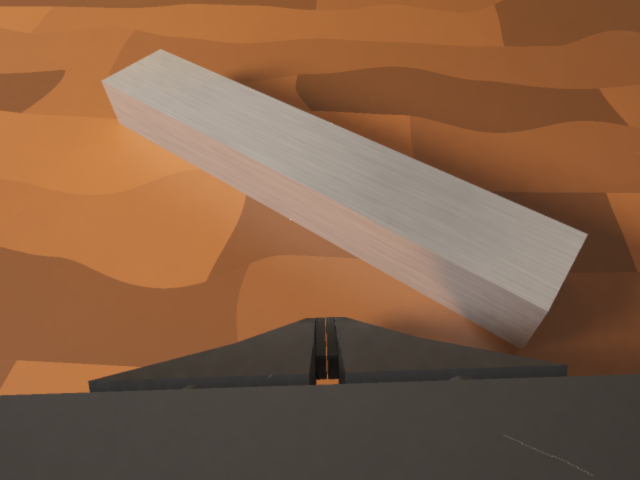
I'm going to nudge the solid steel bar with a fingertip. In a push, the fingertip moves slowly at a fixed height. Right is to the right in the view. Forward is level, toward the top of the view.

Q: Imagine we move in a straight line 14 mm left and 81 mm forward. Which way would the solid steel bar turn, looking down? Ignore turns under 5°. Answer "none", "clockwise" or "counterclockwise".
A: none
